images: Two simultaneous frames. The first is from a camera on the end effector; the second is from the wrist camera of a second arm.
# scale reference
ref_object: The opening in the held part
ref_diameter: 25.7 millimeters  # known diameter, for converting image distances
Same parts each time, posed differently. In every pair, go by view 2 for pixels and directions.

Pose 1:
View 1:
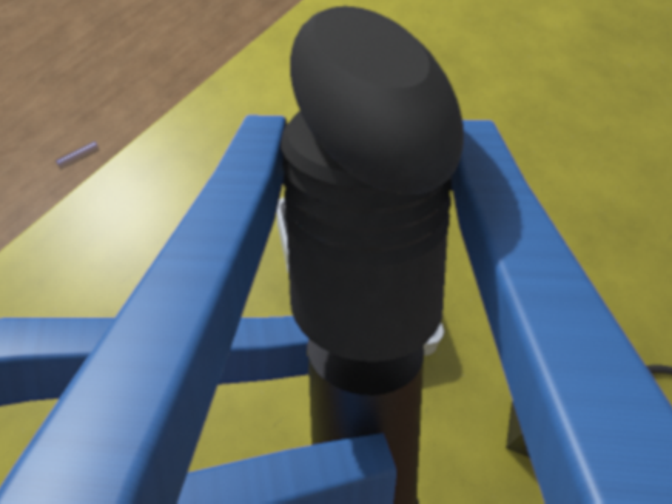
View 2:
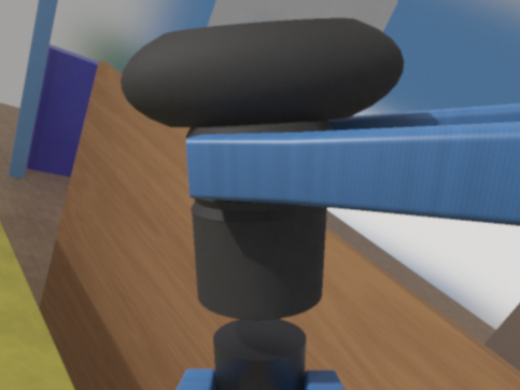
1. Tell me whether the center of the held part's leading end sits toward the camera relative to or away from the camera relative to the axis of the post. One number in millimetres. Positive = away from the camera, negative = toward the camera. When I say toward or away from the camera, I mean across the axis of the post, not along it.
0.0

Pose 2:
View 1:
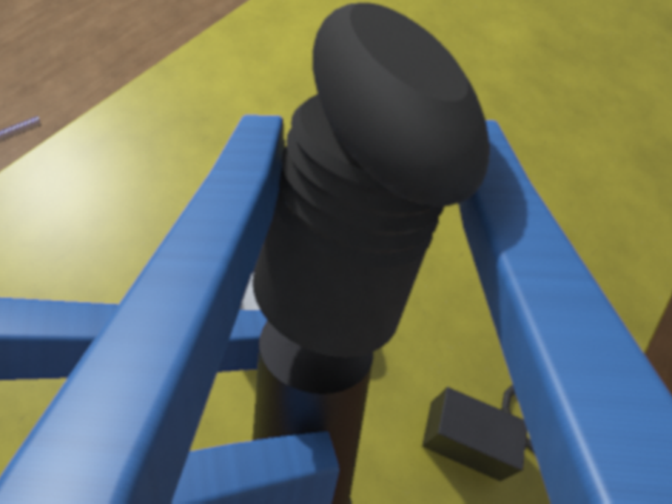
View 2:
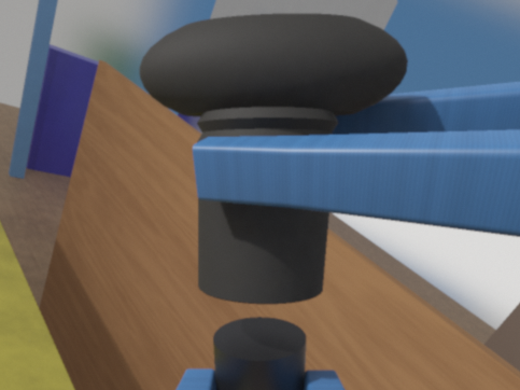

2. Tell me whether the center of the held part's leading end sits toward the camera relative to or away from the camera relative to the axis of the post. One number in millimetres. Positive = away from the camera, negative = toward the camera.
0.6

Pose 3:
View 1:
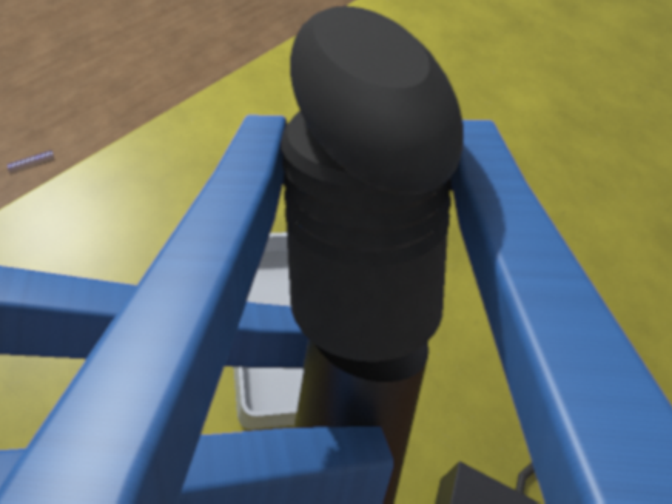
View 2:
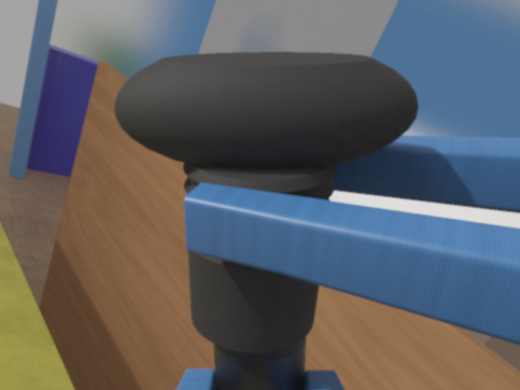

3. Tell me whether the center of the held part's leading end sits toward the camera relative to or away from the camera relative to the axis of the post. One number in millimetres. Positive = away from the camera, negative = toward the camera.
-1.4

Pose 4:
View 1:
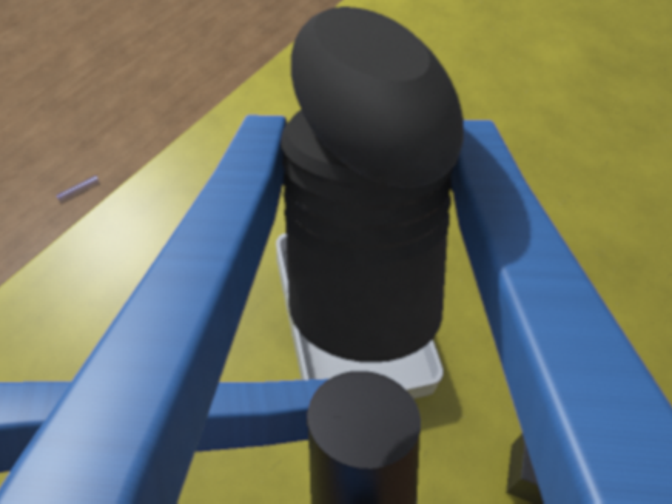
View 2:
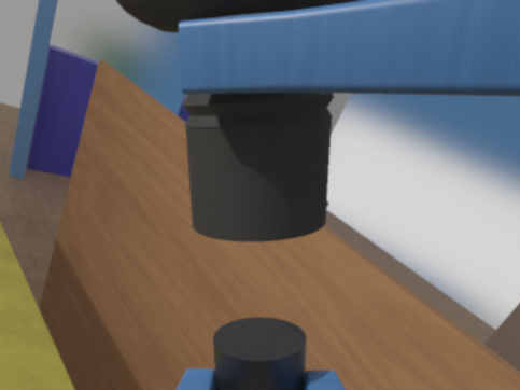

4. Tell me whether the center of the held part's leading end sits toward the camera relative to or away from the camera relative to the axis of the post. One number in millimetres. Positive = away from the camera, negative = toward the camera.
0.2
